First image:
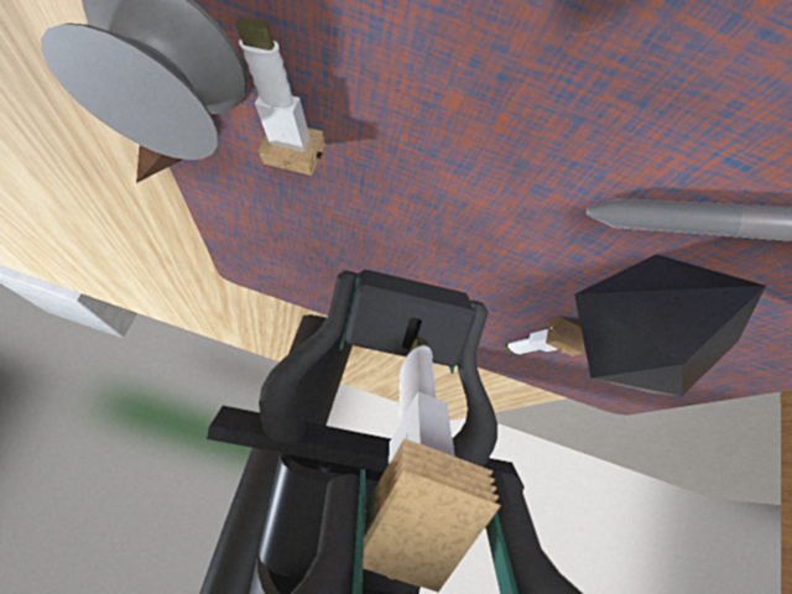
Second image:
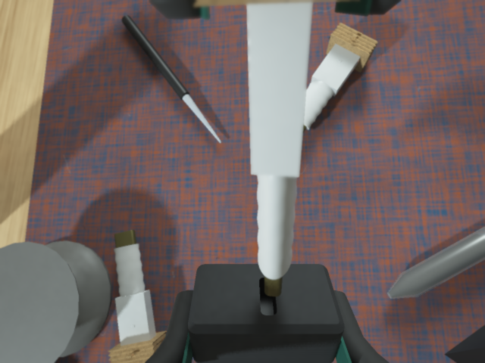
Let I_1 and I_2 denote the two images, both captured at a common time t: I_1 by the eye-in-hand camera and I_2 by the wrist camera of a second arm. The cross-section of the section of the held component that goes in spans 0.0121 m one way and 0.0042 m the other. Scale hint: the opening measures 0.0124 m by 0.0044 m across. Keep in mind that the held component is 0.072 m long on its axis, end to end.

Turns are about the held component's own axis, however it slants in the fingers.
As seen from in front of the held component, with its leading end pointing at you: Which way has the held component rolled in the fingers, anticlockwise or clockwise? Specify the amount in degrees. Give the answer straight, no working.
Anticlockwise, 25 degrees

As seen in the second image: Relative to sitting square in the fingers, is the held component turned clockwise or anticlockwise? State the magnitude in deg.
Clockwise, 25 degrees

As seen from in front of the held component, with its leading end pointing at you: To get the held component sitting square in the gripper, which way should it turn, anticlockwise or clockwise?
Clockwise

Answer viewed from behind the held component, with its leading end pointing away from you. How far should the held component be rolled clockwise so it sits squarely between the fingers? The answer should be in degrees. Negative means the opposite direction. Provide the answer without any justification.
-25
